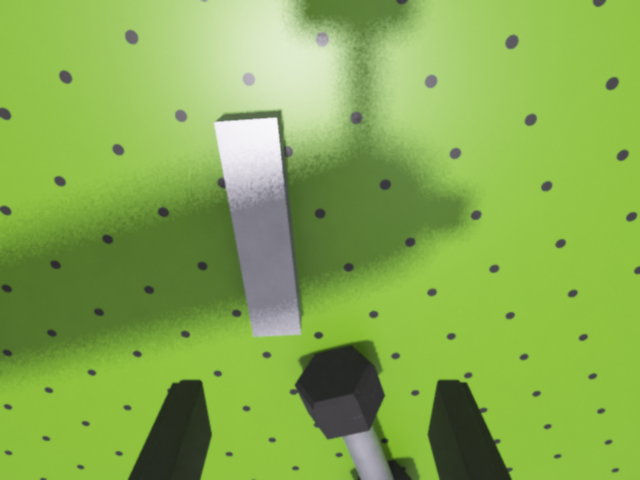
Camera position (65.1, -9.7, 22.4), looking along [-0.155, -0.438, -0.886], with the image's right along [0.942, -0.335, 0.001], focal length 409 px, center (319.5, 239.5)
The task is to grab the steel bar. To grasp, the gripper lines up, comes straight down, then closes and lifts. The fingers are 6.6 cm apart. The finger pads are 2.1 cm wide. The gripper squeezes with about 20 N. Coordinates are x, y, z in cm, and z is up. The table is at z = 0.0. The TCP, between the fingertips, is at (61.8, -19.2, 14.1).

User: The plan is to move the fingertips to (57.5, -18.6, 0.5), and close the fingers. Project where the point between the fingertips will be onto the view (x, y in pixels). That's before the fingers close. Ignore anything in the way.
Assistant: (248, 230)

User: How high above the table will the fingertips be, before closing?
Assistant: 0.5 cm

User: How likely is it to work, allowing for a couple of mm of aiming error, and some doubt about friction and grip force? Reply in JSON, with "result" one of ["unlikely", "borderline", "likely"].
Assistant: {"result": "likely"}

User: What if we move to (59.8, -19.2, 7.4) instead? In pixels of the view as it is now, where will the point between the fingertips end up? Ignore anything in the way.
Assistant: (277, 295)

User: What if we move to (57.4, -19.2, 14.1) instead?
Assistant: (186, 441)

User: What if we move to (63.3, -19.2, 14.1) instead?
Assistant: (368, 396)

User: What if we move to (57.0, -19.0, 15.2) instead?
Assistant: (159, 477)

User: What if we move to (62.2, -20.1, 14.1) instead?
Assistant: (342, 426)

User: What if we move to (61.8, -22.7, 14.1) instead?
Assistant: (355, 478)

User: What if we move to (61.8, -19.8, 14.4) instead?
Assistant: (327, 433)
